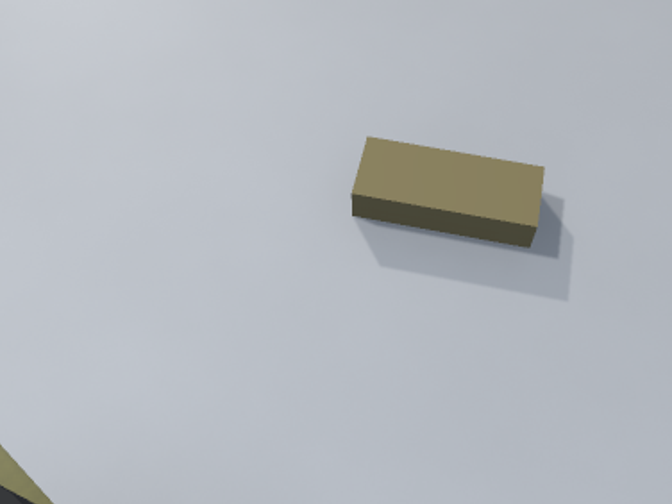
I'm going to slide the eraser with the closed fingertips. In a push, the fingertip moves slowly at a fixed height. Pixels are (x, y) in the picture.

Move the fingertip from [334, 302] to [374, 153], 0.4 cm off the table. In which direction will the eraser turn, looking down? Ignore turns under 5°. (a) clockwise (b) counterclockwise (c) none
a

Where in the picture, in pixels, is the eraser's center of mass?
[447, 191]
